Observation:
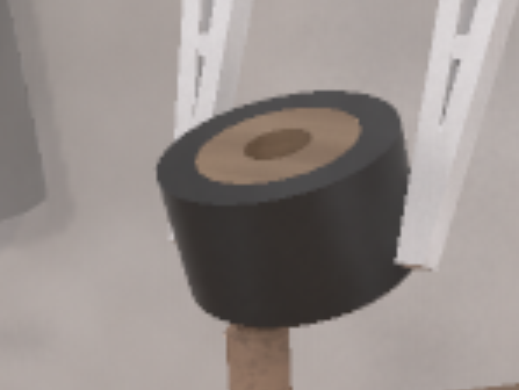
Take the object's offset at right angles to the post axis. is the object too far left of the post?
no
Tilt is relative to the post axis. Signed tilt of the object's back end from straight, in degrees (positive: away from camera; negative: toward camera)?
-7.4°
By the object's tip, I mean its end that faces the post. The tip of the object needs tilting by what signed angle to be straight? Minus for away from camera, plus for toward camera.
+7.4°
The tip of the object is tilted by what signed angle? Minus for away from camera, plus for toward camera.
-7.4°
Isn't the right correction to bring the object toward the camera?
Yes
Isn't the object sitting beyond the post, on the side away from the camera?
Yes
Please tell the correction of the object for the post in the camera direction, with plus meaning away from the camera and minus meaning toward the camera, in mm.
-1.9 mm
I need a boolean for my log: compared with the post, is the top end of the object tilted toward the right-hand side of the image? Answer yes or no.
no
